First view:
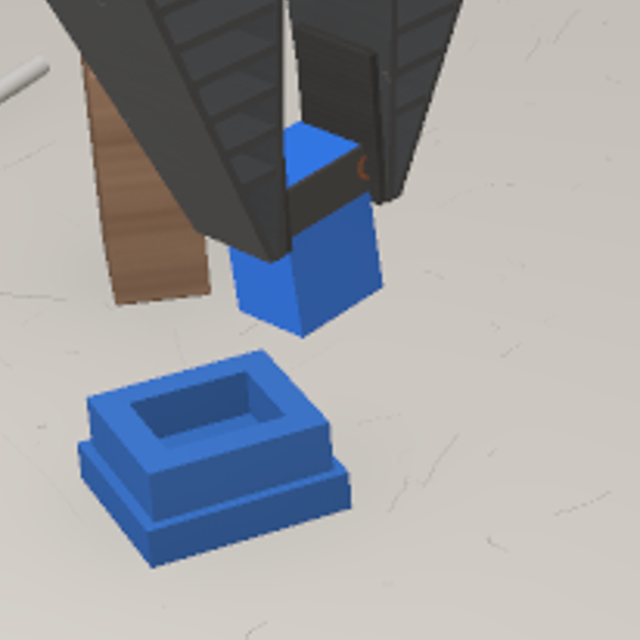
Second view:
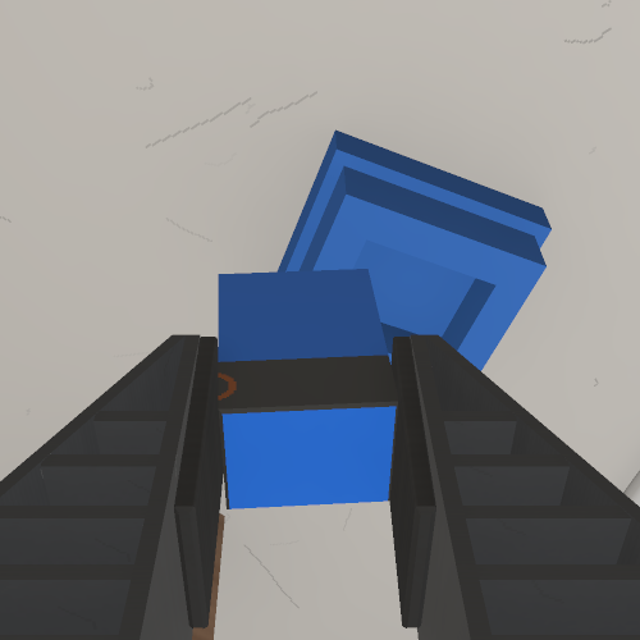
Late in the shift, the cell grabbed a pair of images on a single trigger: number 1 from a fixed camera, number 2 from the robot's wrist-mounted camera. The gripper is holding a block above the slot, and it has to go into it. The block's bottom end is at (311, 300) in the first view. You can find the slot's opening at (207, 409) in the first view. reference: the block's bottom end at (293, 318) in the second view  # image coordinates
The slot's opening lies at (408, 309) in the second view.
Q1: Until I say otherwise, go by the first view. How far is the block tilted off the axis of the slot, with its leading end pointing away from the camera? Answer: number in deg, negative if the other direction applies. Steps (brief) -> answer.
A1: Leading end at (311, 300)
20 mm back along its center line: (296, 200)
If it were straight, that would be at (303, 197)
The difference has a component of 1.9 px toward the camera
At about 2.78 px/mm, that's 1.9 / 2.78 = 0.7 mm
Its rear end leans asin(0.7 / 20) = 2° that way, so its leading end points away from the camera
Answer: 2
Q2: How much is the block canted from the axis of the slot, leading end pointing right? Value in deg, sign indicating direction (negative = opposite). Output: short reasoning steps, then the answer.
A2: Leading end at (311, 300)
20 mm back along its center line: (296, 200)
If it were straight, that would be at (303, 197)
The difference has a component of 7.6 px left
At about 6.01 px/mm, that's 7.6 / 6.01 = 1.3 mm
Its rear end leans asin(1.3 / 20) = 4° that way, so its leading end points right
Answer: 4
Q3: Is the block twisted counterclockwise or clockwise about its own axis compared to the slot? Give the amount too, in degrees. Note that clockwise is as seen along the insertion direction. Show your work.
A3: Across its leading end, its midline runs from (271, 326) to (351, 275)
Matched to the slot, that would run from (259, 318) to (363, 283)
So it's rolled about 21° counterclockwise
Answer: counterclockwise, 21°
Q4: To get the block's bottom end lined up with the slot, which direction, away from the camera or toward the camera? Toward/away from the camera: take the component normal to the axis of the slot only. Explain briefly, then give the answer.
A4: The first view: leading end at (311, 300), slot at (207, 409)
The second view: leading end at (293, 318), slot at (408, 309)
Let g be the gap along the axis, d the offset away from the first view's camera, and s the offset to the right in the first view
s ≈ 19.4 mm
In the first view it looks 16.9 mm out along the axis: 0.86 g + 0.52 d - 0.01 s = 16.9
In the second view it looks -15.5 mm across the axis (right is positive): -0.8 d - 0.6 s = -15.5
Solving: g = 17.0 mm, d = 4.8 mm
Answer: toward
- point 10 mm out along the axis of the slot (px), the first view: (202, 359)
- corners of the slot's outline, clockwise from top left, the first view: (128, 403), (245, 370), (286, 416), (167, 450)
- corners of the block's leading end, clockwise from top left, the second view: (218, 272), (367, 267), (362, 361), (225, 367)
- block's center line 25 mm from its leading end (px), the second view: (307, 439)
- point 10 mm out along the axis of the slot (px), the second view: (413, 345)
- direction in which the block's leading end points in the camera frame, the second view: [-0.07, -0.66, 0.75]
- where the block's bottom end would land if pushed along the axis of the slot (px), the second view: (294, 257)
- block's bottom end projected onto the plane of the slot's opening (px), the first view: (318, 385)
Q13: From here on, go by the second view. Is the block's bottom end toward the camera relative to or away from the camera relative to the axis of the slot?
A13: toward
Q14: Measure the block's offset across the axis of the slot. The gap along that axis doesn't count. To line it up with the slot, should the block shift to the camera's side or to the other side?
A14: the other side
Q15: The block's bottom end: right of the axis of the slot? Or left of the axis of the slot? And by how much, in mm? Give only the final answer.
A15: left, 16.7 mm
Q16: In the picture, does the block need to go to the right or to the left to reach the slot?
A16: It needs to go to the right.
